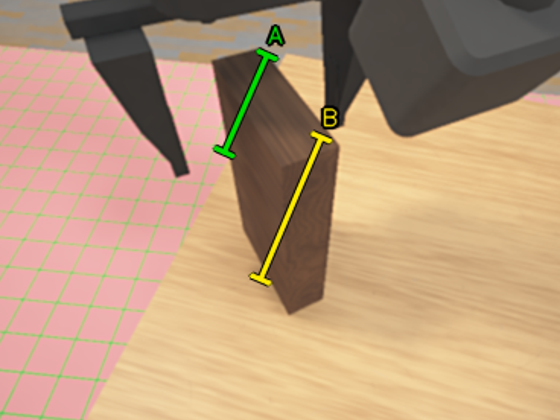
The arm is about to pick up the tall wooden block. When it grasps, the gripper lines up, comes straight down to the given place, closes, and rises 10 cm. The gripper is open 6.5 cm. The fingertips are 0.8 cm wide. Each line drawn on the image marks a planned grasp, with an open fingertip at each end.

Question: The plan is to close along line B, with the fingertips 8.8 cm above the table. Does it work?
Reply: No.
